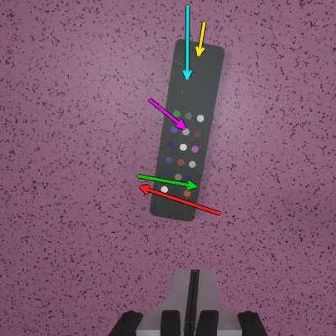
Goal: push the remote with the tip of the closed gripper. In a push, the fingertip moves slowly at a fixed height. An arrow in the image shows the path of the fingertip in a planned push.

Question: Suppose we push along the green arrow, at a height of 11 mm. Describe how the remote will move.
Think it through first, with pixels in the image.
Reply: The push goes from (138, 176) to (195, 186).
In the image, it goes mostly right.
The center of mass is at (186, 134).
The push's line passes below the center of mass.
Pushing right, below the center of mass, turns it counterclockwise.
Answer: It slides, and turns counterclockwise by about 30° (seen from above).
